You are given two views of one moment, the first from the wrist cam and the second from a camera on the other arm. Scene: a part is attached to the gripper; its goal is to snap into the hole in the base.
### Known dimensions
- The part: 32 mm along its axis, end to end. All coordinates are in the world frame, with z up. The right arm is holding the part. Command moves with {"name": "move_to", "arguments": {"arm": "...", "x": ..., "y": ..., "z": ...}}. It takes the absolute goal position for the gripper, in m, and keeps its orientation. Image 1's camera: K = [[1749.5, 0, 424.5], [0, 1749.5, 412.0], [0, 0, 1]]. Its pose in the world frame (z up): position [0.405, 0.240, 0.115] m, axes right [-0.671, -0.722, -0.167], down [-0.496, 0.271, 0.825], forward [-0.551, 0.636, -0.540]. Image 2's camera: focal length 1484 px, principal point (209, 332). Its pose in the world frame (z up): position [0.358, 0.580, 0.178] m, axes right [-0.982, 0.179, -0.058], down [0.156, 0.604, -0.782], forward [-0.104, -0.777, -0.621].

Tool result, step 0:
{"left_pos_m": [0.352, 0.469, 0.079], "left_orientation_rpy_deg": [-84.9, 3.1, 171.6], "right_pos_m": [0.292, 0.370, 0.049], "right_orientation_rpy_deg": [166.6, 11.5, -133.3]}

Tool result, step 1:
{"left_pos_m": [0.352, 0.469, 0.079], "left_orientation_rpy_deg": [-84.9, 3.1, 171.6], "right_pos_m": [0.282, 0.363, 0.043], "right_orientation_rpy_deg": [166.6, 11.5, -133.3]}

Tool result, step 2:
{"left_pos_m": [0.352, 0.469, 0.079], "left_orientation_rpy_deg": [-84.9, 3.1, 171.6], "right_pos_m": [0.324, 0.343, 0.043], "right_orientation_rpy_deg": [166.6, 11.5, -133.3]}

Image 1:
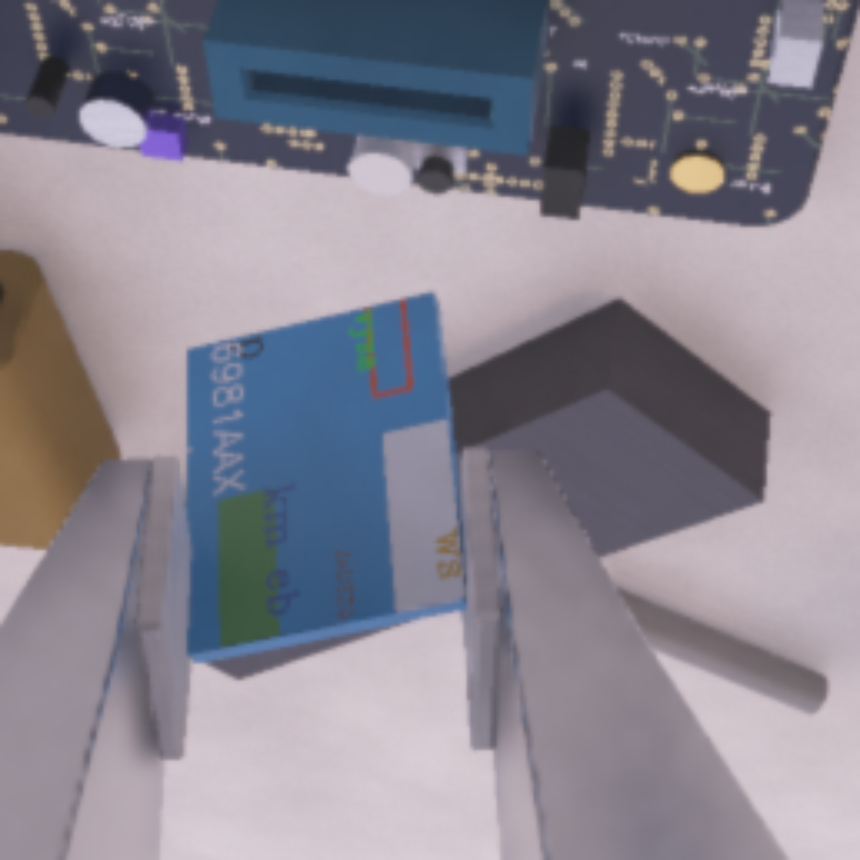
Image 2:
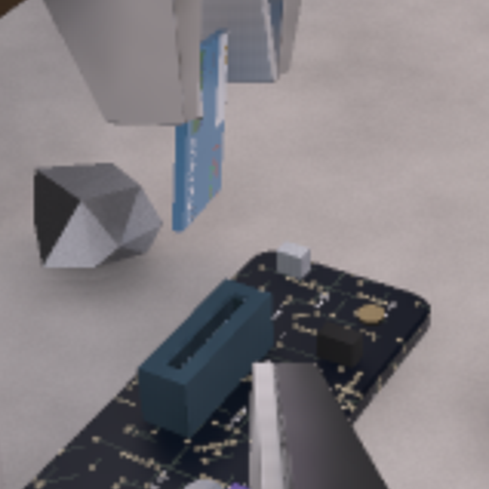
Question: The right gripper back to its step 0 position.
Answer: {"name": "move_to", "arguments": {"arm": "right", "x": 0.292, "y": 0.370, "z": 0.049}}
